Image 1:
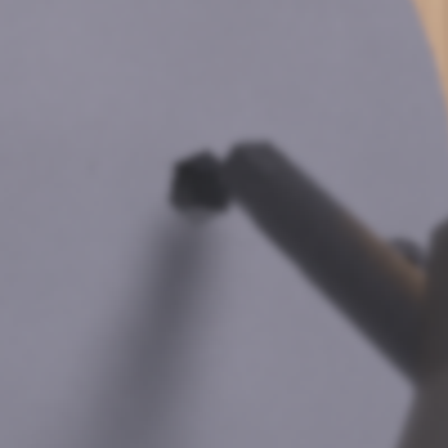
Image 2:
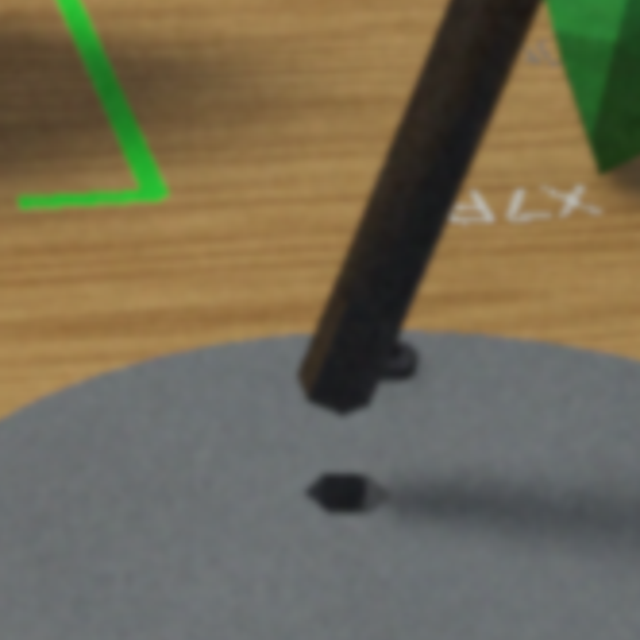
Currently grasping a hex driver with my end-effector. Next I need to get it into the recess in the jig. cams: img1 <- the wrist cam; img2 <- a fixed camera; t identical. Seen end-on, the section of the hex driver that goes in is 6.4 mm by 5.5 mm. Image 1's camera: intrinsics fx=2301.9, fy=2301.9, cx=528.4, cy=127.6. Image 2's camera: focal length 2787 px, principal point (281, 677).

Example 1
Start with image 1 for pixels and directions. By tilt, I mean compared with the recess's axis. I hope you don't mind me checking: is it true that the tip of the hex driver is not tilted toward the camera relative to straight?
Yes
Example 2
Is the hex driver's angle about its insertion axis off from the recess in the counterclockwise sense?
No.
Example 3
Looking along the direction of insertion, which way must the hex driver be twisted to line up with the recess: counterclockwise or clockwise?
counterclockwise
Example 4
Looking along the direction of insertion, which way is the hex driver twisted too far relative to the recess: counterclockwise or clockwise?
clockwise
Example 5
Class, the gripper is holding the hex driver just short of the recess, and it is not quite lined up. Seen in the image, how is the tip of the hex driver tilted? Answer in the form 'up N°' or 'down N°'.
up 14.9°
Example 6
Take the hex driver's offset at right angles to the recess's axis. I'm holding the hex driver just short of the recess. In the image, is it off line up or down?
up
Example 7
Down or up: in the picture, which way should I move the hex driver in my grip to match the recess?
down
